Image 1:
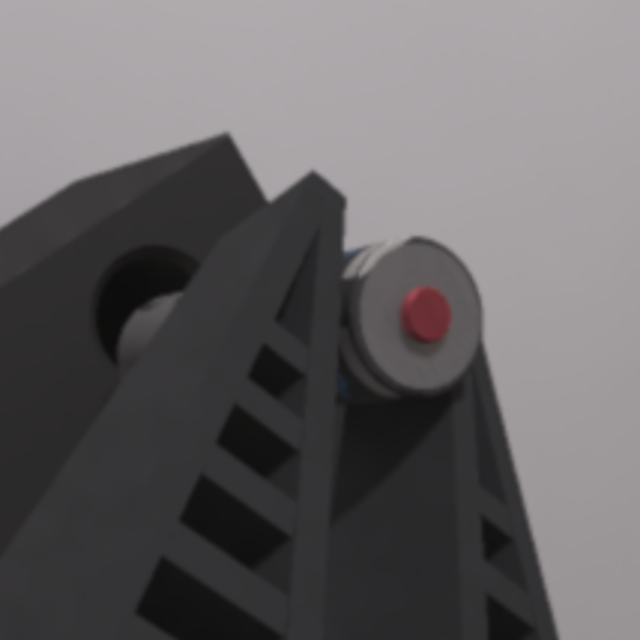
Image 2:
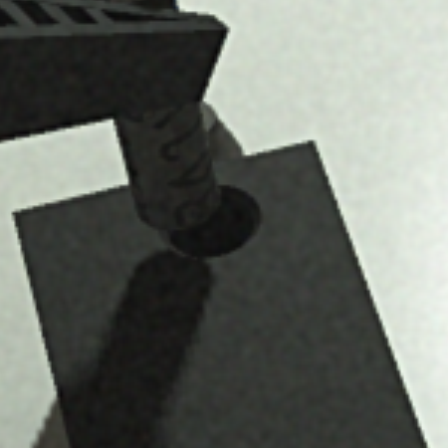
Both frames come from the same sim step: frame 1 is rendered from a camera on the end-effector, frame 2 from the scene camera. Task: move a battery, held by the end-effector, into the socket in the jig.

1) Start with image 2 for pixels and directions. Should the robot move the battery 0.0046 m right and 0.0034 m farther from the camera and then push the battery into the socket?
Not yet. Swing the battery's tail end 3 deg closer to the camera, pivoting on its tip. Then make that move, and slide it straight in.
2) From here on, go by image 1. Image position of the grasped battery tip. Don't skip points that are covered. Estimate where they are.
[174, 358]
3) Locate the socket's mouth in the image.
[158, 317]
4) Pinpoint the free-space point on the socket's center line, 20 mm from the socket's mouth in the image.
[243, 306]
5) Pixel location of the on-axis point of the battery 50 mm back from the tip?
[421, 315]
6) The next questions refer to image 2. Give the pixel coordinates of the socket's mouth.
[209, 220]
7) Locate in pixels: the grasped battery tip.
[178, 203]
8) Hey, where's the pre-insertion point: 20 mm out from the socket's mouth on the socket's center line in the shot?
[193, 134]
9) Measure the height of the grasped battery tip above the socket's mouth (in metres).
0.0085 m
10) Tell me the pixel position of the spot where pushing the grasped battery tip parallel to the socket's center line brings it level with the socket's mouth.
[185, 239]
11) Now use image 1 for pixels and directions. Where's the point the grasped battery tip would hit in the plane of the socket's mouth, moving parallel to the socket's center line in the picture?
[140, 361]
